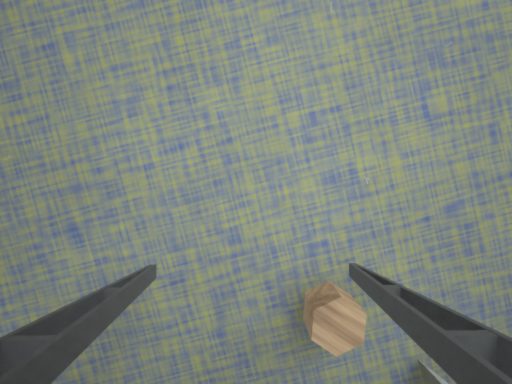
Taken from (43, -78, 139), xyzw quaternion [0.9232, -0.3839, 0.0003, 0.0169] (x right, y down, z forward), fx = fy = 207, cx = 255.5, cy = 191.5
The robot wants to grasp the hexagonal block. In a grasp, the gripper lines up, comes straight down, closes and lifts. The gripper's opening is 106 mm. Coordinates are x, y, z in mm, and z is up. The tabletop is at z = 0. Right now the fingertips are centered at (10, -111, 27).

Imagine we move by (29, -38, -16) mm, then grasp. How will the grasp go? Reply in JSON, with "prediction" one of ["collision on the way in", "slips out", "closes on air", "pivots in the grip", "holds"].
{"prediction": "closes on air"}
